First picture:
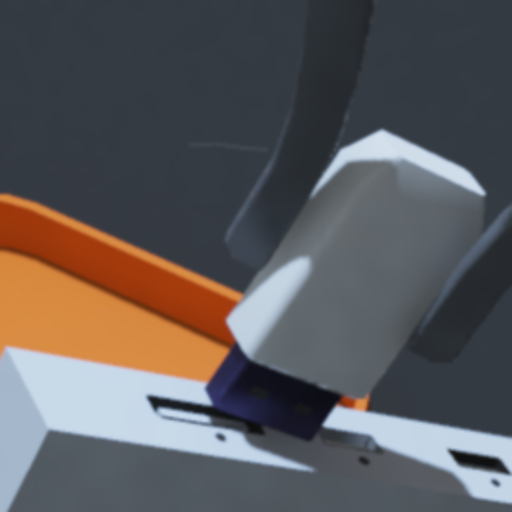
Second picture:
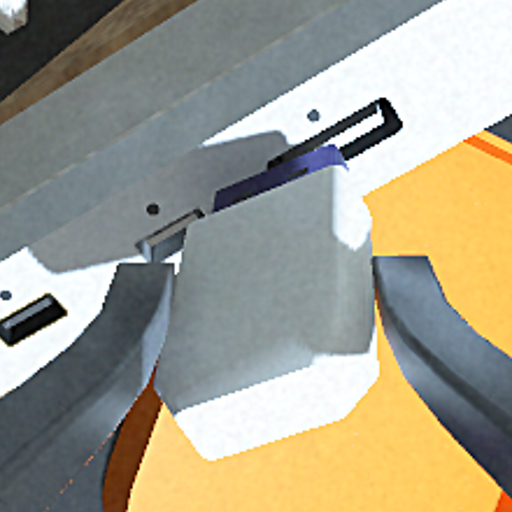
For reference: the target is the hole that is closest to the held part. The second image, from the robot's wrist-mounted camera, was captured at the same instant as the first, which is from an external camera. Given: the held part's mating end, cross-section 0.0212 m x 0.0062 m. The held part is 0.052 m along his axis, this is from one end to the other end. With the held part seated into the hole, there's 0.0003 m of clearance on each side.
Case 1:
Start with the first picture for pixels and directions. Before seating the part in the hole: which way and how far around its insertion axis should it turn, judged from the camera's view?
counterclockwise 4.4°

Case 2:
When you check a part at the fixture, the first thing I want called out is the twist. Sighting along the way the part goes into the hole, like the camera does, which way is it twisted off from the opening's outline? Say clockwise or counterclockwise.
clockwise

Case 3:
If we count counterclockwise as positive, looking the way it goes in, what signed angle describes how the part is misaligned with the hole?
-4.4°

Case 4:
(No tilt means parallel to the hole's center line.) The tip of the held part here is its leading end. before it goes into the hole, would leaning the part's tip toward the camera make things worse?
yes

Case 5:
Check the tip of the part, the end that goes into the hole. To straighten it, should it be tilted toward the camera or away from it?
Away from it

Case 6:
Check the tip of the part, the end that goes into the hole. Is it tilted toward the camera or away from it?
Toward the camera

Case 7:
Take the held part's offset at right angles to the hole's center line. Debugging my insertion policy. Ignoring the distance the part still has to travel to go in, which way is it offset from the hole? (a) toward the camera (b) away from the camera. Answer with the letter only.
b

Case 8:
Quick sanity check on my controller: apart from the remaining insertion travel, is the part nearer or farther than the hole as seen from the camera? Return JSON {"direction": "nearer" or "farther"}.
{"direction": "farther"}

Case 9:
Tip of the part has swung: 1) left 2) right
1

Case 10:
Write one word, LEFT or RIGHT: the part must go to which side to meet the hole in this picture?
LEFT

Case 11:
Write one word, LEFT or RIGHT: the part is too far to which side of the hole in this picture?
RIGHT

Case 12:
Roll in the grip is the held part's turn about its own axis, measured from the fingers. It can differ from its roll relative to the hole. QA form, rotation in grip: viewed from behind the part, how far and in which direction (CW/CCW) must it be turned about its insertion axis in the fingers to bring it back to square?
25.8° CW
